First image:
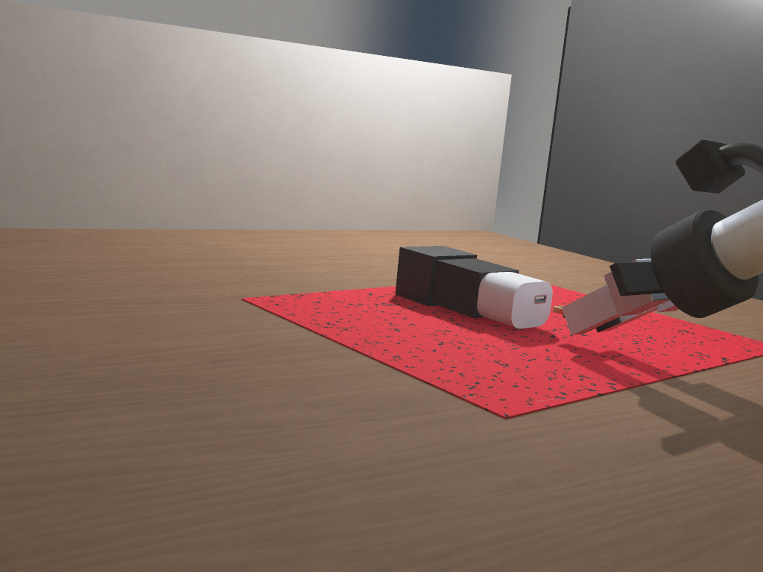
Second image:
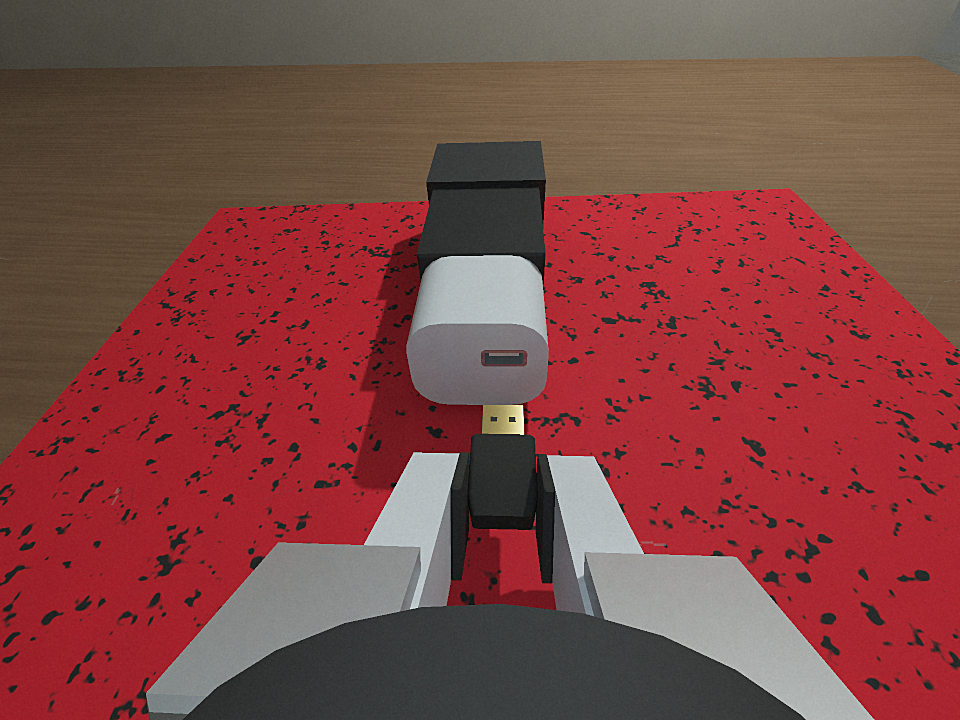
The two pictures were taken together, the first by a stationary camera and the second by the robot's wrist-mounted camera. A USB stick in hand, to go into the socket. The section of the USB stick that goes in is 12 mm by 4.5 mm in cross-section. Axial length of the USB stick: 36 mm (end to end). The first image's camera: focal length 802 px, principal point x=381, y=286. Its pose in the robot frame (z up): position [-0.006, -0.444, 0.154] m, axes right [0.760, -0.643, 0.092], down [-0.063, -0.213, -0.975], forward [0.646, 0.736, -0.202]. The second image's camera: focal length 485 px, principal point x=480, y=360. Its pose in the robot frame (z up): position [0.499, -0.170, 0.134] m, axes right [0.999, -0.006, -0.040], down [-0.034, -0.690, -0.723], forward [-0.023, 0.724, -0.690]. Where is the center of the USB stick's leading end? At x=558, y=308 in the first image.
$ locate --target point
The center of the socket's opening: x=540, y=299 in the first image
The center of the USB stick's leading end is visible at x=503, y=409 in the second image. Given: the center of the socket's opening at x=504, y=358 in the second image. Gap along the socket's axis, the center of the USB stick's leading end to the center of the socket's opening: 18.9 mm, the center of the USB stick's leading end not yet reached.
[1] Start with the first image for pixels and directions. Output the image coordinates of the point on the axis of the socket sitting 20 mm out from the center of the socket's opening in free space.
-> x=559, y=305

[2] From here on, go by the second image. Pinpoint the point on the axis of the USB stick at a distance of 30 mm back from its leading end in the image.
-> x=502, y=499

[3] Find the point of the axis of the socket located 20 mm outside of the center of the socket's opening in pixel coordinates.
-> x=503, y=405

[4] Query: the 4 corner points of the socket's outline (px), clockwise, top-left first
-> x=484, y=352, x=523, y=352, x=523, y=364, x=484, y=364

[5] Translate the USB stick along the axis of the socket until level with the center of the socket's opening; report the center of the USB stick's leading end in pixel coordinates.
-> x=503, y=365

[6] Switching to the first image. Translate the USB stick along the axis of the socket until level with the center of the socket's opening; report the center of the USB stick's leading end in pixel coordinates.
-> x=539, y=302

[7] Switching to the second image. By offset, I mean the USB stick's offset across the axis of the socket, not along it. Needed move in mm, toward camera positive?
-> 3 mm

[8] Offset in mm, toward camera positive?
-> -3 mm

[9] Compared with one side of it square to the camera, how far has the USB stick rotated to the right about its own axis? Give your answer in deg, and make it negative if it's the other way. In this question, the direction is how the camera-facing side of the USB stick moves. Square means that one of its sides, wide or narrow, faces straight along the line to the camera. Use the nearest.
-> 0

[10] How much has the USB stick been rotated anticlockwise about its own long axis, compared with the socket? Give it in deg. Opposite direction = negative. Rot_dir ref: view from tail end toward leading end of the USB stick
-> -1

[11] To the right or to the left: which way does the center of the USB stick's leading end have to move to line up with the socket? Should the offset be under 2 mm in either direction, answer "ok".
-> ok

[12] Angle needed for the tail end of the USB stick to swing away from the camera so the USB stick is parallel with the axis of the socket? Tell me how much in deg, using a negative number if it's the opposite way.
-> 1
